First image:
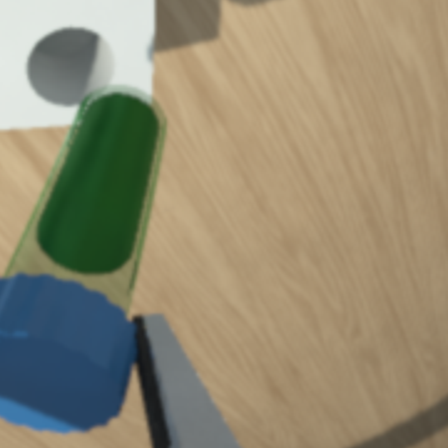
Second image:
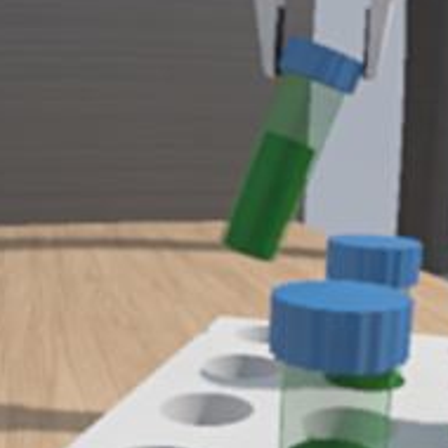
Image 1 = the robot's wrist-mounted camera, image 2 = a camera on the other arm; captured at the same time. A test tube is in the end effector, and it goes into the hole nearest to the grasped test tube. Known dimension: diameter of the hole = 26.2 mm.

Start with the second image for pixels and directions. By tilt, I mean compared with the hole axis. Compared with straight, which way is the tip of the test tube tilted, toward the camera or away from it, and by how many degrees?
Away from the camera, 3.7°

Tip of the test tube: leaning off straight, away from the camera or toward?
Away

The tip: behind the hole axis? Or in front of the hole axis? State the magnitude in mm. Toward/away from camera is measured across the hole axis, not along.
Behind, 2.6 mm

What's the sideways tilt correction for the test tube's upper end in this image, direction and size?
Left, 18.9°

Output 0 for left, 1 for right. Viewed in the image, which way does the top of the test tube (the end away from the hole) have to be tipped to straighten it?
0
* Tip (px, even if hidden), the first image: (121, 122)
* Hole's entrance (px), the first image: (71, 67)
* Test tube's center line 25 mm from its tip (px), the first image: (103, 183)
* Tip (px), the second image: (247, 250)
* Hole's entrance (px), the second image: (269, 334)
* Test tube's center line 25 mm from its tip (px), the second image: (272, 187)
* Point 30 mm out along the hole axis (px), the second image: (272, 255)
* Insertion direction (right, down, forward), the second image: [-0.05, 0.96, 0.26]
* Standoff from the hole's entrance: 31.1 mm
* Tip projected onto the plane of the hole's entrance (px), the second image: (245, 331)
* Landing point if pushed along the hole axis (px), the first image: (103, 66)
